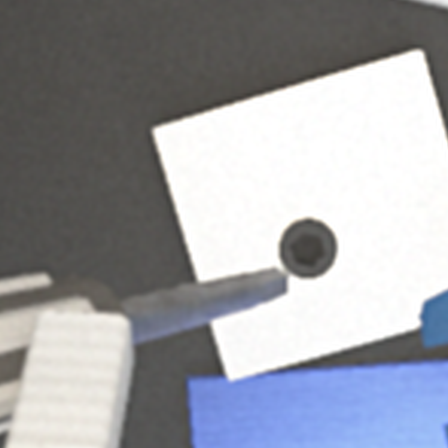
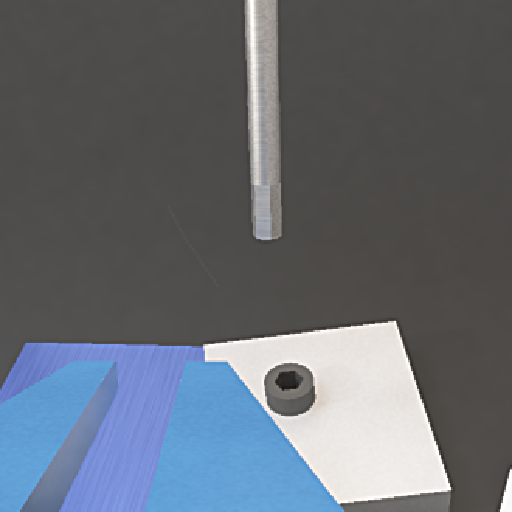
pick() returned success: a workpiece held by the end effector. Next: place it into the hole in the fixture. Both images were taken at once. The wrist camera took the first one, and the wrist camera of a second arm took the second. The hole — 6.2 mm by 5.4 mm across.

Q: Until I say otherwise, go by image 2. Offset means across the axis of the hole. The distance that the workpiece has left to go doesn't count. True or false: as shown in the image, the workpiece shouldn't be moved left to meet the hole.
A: True

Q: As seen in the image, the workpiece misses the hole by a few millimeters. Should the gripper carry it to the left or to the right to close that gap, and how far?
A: To the right, 1.1 mm

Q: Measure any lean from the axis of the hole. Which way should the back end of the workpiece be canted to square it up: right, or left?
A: It should be canted left.

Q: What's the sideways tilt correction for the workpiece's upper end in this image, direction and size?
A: Left, 5°

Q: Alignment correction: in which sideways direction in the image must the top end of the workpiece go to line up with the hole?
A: Left

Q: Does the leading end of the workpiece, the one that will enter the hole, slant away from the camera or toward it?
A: toward

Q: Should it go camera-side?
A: Yes.

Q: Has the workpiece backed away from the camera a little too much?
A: Yes
